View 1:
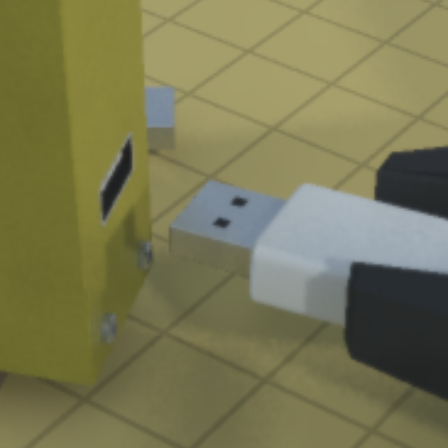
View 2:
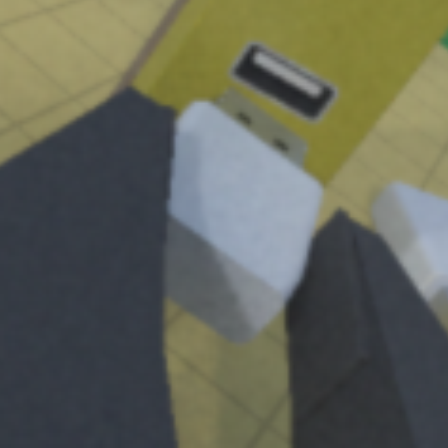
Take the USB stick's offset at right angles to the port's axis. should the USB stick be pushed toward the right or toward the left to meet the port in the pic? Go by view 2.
toward the right
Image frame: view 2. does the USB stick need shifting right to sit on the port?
yes
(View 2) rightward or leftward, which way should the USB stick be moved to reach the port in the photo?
rightward
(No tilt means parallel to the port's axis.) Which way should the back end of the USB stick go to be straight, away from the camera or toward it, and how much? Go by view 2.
Away from the camera, 5 degrees.
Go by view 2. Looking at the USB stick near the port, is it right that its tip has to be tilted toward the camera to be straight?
Yes
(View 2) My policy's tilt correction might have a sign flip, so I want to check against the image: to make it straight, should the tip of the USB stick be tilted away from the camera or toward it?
The tip should be tilted toward the camera.
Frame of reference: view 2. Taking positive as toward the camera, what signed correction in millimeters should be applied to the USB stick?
+1.4 mm
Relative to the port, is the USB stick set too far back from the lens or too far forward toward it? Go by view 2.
Too far back from the lens, 1.4 mm.
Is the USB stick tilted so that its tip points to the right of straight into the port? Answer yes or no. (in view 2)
yes
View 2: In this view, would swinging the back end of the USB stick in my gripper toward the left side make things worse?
Yes
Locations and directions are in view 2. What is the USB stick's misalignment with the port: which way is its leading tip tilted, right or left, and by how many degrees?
Right, 8 degrees
